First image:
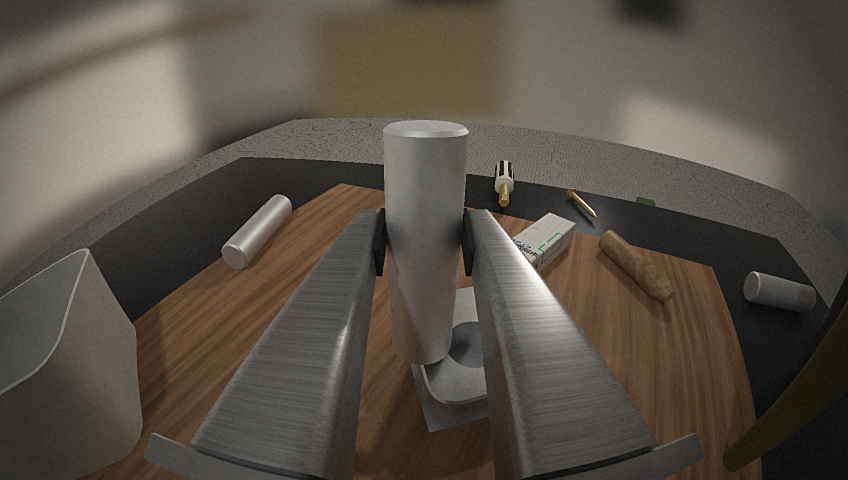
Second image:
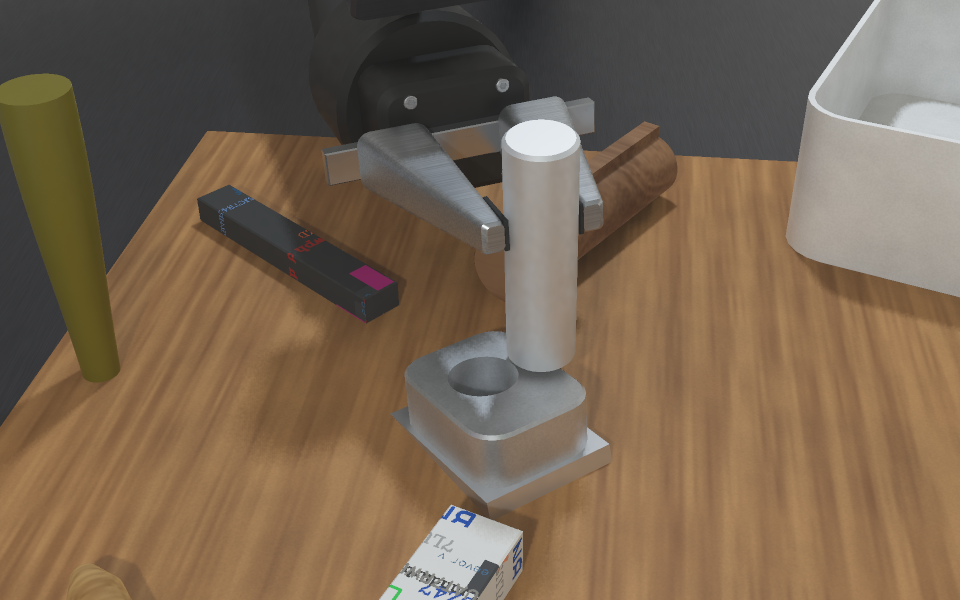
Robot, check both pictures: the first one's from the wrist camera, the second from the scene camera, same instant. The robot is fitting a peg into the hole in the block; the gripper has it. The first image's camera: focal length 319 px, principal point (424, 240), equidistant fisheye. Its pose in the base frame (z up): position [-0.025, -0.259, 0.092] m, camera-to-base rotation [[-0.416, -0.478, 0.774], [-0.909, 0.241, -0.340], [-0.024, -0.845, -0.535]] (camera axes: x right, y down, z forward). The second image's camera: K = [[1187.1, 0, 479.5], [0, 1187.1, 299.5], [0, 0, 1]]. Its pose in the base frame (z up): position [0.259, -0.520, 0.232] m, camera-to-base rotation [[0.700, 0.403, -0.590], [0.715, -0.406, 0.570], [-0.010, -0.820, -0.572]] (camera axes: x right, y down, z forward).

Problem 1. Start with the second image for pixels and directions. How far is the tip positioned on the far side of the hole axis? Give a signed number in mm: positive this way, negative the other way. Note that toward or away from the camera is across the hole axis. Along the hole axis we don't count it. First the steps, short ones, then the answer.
The second image: tip at (540, 351), hole at (483, 376)
The first image: tip at (421, 344), hole at (474, 343)
Let g be the gap along the axis, d the offset away from the second image's camera, and s the offset to the right in the second image
s ≈ 19.5 mm
In the second image it looks 6.5 mm out along the axis: 0.83 g + 0.55 d - 0.02 s = 6.5
In the first image it looks -4.6 mm out along the axis: 0.56 g - 0.82 d + 0.05 s = -4.6
Solving: g = 2.6 mm, d = 8.6 mm
Final answer: +8.6
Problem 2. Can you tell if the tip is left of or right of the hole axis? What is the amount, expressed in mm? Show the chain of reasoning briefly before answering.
Tip at (540, 351), hole at (483, 376)
Gap along the axis ≈ 2.6 mm
Pushed straight in, it lands at (541, 358)
Its miss has a component of 59.3 px right
Scale that way ≈ 3.04 px/mm
Offset = 59.3 / 3.04 = 19.5 mm
Final answer: 19.5 mm right
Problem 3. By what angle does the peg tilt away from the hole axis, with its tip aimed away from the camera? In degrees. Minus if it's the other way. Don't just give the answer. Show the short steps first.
Tip at (540, 351)
50 mm back along its center line: (540, 227)
If it were straight, that would be at (534, 215)
The difference has a component of 10.7 px towards the camera
At about 1.46 px/mm, that's 10.7 / 1.46 = 7.3 mm
Its rear end leans asin(7.3 / 50) = 8° that way, so its tip points away from the camera
Final answer: +8
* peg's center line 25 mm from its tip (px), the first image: (422, 295)
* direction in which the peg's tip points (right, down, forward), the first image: [-0.02, 0.87, 0.49]
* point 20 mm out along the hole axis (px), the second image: (478, 323)
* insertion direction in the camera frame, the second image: [0.07, 0.86, 0.50]
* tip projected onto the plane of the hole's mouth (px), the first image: (421, 347)
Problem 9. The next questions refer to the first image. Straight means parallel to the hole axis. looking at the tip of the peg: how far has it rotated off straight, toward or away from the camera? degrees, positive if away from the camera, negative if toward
-9°
